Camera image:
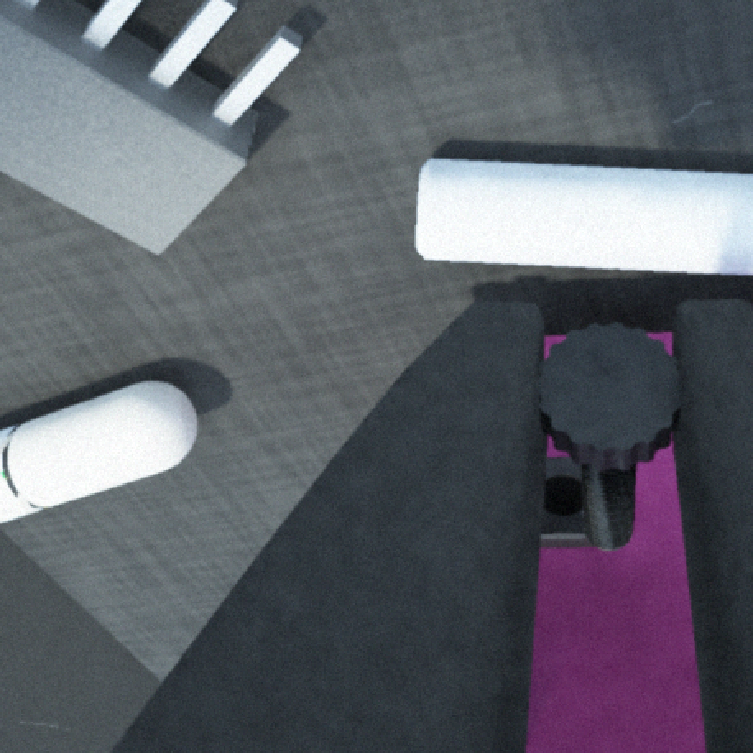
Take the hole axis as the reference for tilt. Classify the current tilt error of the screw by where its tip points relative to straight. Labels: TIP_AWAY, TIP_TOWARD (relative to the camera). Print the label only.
TIP_AWAY

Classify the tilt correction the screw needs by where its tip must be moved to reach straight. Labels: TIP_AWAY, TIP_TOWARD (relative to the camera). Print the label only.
TIP_TOWARD

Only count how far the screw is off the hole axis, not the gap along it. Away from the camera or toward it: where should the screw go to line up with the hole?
Away from it

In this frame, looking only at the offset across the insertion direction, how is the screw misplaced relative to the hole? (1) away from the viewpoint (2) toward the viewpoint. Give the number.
2

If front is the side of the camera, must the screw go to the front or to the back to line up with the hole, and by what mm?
To the back, 9.6 mm.

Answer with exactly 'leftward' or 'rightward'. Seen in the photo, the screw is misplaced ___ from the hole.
rightward
